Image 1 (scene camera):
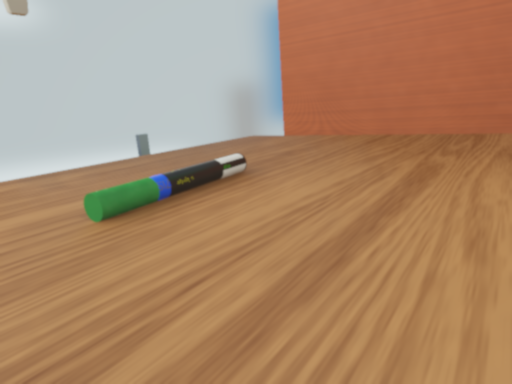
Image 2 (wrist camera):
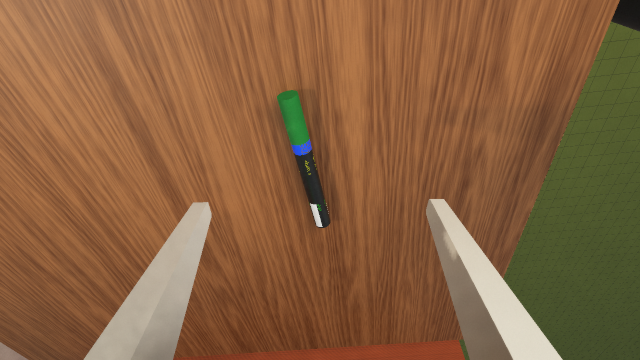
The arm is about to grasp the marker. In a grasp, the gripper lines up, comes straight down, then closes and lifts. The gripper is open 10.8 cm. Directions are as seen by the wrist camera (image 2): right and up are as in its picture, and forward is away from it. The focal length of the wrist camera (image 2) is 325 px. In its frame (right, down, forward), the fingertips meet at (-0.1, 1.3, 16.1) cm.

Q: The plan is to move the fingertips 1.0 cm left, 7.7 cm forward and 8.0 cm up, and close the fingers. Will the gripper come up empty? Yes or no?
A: Yes
